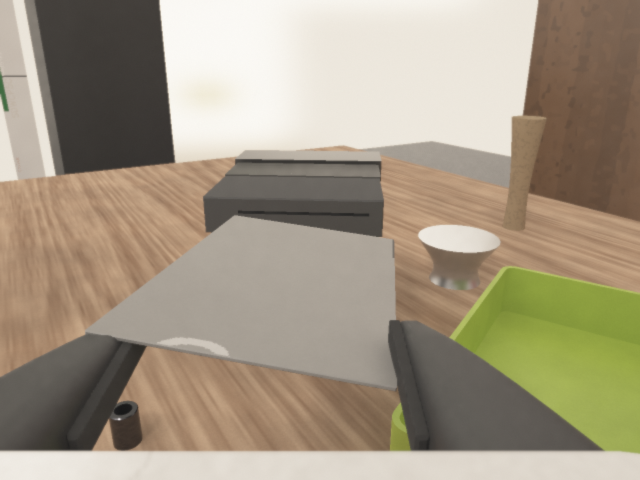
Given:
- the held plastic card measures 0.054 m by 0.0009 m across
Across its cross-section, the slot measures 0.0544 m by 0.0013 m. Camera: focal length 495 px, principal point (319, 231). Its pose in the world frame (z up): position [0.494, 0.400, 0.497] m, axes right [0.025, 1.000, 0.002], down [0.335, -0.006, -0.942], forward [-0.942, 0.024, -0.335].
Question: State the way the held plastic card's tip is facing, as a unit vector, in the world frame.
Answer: [-0.98, 0.16, -0.07]

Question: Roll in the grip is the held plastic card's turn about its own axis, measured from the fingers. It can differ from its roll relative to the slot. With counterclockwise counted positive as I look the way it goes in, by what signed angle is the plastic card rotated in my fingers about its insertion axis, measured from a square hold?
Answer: -7°

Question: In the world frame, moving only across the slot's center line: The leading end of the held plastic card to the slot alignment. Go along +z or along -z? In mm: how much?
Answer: 7.0 mm -z

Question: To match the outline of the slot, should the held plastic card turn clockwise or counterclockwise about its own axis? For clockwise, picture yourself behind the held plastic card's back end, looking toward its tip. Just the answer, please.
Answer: counterclockwise

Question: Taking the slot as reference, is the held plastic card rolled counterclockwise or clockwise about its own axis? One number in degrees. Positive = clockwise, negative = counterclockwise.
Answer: +6

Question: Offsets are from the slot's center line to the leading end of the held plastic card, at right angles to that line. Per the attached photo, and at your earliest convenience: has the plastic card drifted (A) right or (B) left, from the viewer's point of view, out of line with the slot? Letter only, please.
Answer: A

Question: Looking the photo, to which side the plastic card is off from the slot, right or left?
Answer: Right

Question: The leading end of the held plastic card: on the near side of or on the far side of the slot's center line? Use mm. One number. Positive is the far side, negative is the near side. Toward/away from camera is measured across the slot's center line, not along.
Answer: -8.6

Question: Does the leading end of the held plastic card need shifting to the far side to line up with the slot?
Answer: yes

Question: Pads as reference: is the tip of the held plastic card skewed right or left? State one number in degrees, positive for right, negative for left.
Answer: +8

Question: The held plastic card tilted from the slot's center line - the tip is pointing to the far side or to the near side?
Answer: far side

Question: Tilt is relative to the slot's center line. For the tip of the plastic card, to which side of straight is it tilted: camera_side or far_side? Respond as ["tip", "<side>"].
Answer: ["tip", "far_side"]
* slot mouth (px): (303, 213)
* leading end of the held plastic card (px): (313, 228)
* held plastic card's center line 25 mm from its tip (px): (299, 250)
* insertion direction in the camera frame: [0.07, -0.33, 0.94]
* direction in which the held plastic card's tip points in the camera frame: [0.14, -0.26, 0.95]
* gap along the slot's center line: 38.1 mm
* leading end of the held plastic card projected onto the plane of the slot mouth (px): (320, 197)
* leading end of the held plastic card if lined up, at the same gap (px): (292, 247)
